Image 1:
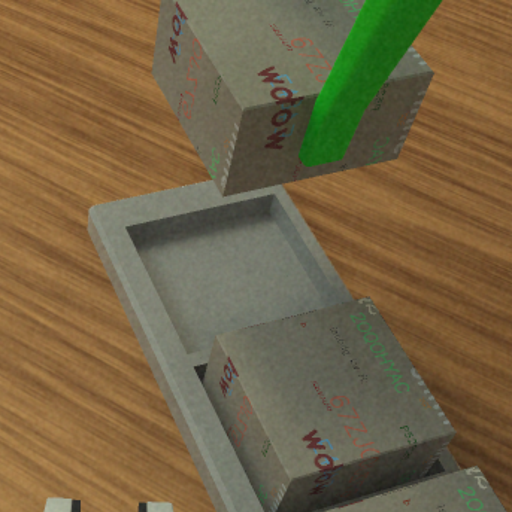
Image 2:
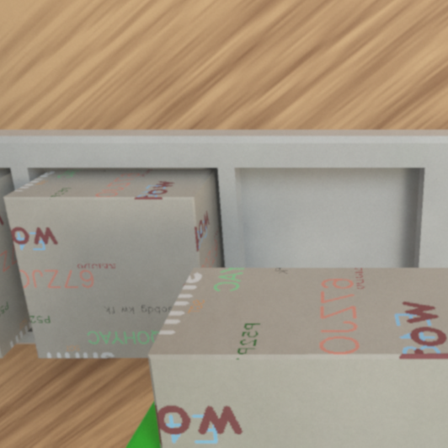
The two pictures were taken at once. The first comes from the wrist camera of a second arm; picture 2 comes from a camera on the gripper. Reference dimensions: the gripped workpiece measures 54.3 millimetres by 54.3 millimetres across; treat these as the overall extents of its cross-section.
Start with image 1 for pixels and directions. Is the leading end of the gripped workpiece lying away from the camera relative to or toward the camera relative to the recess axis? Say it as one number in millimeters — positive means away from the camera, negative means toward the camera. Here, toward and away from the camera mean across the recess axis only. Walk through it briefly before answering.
Image 1: leading end at (270, 116), recess at (233, 268)
Image 2: leading end at (329, 378), recess at (329, 254)
Let g be the gap along the axis, d the offset away from image 1's camera, and s the offset to the right in image 1
s ≈ -1.3 mm
In image 1 it looks 45.2 mm out along the axis: 0.68 g + 0.73 d = 45.2
In image 2 it looks 0.0 mm across the axis (right is positive): 0.82 d - 0.57 s = 0.0
Solving: g = 67.4 mm, d = -0.9 mm
Answer: -0.9
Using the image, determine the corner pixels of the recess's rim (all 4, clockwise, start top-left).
(125, 226), (274, 193), (348, 313), (187, 354)
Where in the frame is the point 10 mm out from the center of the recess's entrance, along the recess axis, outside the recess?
(238, 249)
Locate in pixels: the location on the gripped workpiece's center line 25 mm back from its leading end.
(290, 41)
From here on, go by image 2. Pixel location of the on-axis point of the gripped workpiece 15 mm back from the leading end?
(330, 429)
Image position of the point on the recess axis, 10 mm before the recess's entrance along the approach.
(329, 267)
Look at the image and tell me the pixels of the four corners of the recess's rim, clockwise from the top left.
(234, 167), (425, 167), (414, 331), (244, 331)
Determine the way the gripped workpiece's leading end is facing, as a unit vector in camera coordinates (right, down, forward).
[0.00, -0.34, 0.94]
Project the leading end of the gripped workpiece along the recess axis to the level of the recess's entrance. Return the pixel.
(329, 250)
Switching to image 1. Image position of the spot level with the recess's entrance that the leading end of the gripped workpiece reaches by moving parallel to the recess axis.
(229, 269)
